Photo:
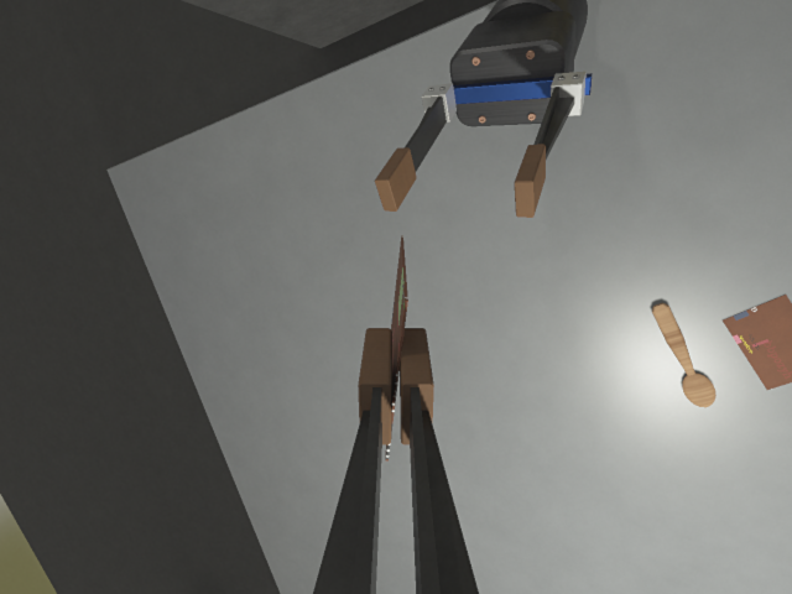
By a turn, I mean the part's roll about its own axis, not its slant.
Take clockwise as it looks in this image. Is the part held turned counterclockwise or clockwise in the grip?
Clockwise
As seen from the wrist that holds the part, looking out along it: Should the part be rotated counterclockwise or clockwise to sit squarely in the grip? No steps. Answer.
Counterclockwise
